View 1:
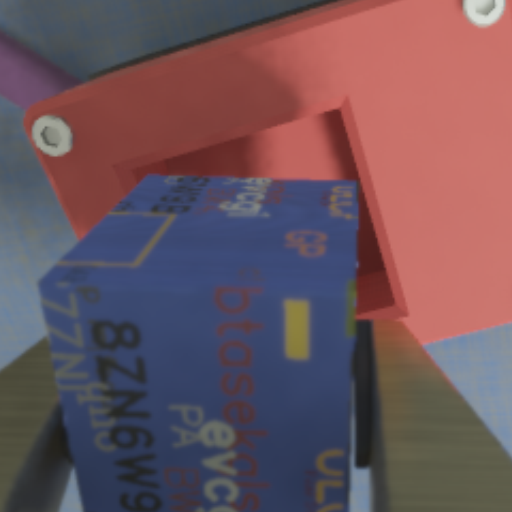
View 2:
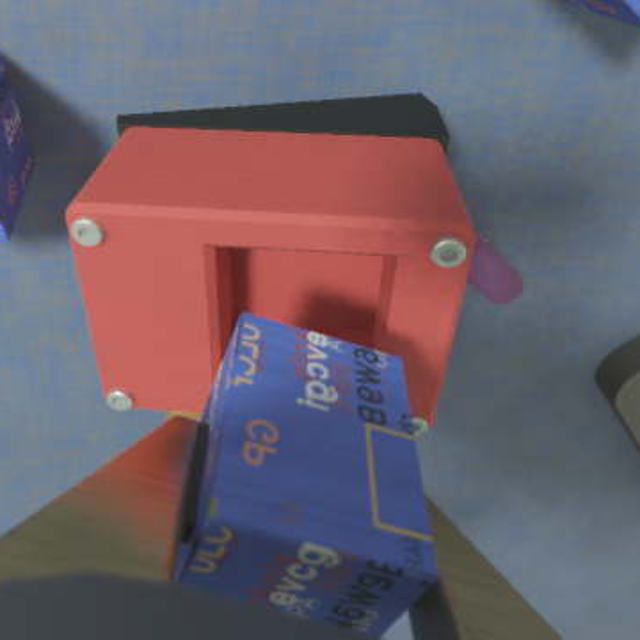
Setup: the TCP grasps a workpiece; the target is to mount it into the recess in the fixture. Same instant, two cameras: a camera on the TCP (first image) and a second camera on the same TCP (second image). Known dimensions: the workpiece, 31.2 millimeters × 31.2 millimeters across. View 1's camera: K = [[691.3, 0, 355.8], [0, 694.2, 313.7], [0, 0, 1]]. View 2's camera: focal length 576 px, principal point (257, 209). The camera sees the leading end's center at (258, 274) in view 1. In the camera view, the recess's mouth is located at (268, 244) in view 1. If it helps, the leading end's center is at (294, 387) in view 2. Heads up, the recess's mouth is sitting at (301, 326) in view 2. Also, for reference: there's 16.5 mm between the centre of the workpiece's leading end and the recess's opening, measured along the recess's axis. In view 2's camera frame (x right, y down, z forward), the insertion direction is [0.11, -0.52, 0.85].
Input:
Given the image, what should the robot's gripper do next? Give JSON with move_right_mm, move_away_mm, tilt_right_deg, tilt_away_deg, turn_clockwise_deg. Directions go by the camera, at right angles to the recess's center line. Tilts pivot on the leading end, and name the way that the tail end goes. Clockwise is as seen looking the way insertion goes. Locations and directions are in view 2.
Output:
{"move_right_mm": 0.5, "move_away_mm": -1.0, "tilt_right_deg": -1, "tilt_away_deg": 0, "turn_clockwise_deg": -17}
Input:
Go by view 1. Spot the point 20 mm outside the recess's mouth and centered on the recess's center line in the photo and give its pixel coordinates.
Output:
(254, 289)
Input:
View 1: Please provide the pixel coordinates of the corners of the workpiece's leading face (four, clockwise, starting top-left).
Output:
(152, 176), (356, 182), (351, 359), (171, 354)
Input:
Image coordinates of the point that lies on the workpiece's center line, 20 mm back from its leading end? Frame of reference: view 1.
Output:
(237, 334)
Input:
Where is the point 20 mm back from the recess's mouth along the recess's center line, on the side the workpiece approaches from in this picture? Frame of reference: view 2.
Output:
(296, 398)
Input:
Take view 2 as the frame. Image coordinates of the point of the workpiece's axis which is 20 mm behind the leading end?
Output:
(291, 479)
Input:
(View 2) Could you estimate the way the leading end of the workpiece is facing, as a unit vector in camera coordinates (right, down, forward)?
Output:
[0.09, -0.52, 0.85]
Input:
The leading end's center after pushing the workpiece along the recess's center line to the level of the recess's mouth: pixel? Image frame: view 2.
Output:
(298, 329)
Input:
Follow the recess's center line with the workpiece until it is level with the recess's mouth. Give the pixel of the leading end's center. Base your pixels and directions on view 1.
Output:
(269, 238)
